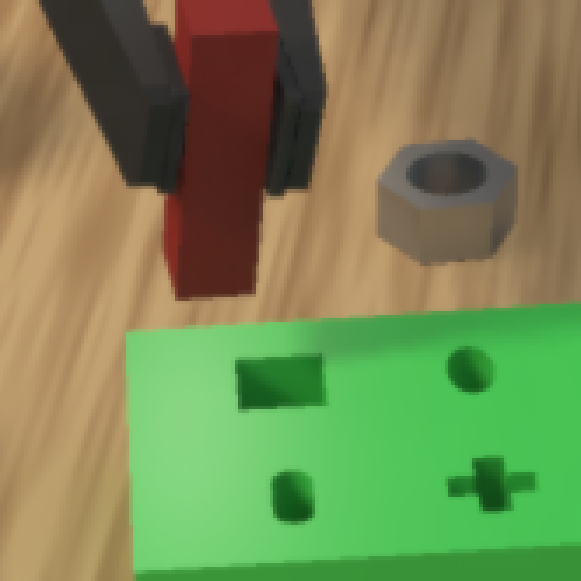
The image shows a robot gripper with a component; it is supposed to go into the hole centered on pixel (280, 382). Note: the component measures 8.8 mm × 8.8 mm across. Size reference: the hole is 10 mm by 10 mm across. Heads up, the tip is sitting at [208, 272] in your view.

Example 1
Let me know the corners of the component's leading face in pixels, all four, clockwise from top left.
[162, 250], [240, 245], [255, 295], [176, 301]
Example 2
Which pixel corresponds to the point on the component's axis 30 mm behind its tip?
[225, 36]
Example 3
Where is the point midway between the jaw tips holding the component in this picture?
[230, 148]
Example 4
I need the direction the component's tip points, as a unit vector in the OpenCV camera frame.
[-0.05, 0.65, 0.76]
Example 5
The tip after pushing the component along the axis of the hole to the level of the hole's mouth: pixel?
[213, 372]
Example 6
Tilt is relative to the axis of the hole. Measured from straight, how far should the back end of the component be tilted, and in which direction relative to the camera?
6°, away from the camera
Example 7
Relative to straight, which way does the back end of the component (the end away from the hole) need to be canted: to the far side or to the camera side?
Far side
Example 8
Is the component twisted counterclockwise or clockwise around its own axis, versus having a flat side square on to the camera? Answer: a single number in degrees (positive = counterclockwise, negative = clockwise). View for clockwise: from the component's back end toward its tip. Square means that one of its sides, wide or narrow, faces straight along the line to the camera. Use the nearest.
13
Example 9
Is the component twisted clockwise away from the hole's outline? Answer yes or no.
No
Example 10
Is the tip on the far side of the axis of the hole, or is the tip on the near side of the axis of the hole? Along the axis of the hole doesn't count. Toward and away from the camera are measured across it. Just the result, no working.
far side
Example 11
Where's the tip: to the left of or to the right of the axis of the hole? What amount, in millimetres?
left, 7.5 mm
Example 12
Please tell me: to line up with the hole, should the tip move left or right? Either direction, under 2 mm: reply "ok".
right
